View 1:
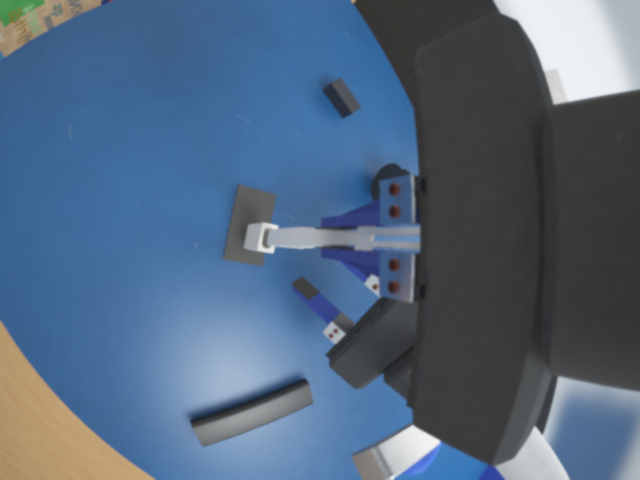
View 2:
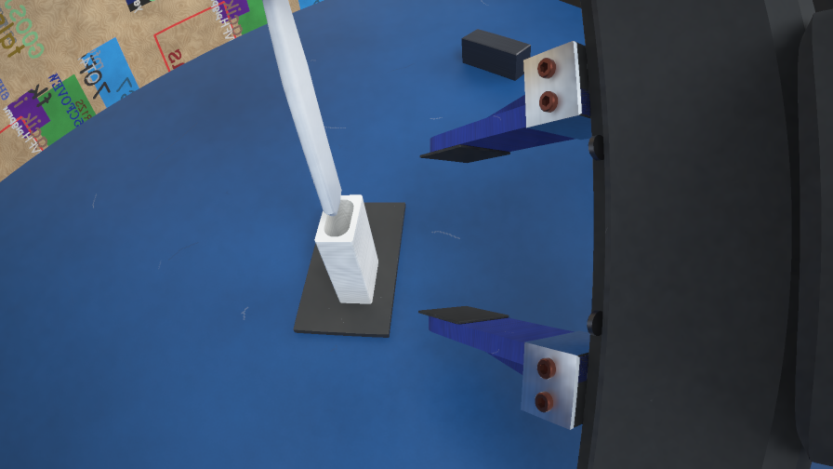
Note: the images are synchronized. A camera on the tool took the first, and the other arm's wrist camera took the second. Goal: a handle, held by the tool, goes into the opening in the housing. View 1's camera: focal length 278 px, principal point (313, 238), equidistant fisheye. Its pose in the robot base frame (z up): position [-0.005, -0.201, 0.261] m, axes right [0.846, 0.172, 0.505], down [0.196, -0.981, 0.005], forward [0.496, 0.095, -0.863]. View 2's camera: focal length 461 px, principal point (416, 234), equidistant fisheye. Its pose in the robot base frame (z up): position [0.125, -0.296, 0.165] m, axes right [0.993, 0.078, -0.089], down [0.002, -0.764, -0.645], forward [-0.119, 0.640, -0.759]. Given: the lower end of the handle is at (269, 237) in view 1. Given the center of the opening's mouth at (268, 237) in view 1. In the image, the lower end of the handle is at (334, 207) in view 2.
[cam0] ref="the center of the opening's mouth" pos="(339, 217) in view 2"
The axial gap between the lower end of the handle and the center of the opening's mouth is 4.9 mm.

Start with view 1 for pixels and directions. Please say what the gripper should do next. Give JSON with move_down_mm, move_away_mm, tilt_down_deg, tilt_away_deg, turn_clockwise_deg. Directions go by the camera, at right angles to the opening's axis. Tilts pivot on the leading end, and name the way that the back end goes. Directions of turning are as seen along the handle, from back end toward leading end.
{"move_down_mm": 0.5, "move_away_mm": 0.5, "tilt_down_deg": 0, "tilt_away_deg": 0, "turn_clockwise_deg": 0}

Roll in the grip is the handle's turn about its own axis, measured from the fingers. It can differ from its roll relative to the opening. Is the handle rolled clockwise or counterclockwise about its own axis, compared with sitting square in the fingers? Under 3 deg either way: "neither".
clockwise
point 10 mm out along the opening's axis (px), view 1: (272, 238)
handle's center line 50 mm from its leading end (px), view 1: (297, 237)
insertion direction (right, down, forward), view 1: [-0.50, 0.00, 0.86]
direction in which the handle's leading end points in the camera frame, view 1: [-0.50, 0.00, 0.86]
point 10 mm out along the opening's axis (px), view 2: (333, 198)
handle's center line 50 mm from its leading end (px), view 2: (299, 90)
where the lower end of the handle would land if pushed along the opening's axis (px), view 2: (337, 216)
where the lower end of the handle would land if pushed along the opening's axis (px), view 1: (267, 237)

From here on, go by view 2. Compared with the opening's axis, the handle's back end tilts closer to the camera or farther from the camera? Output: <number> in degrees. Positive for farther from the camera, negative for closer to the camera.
0
